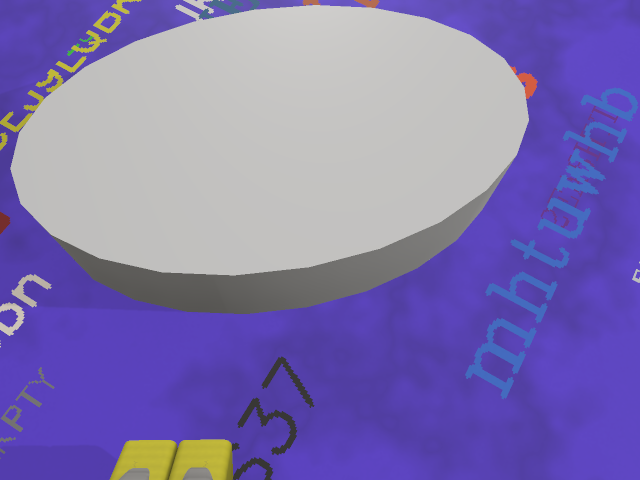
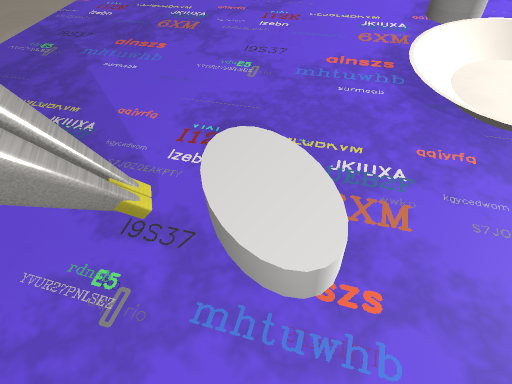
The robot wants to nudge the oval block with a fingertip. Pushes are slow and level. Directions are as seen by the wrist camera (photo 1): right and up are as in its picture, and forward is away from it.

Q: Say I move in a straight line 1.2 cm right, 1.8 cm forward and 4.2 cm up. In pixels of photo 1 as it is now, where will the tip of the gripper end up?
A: (256, 229)

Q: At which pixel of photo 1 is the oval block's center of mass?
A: (280, 158)

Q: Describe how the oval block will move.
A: It slides along with almost no turn.
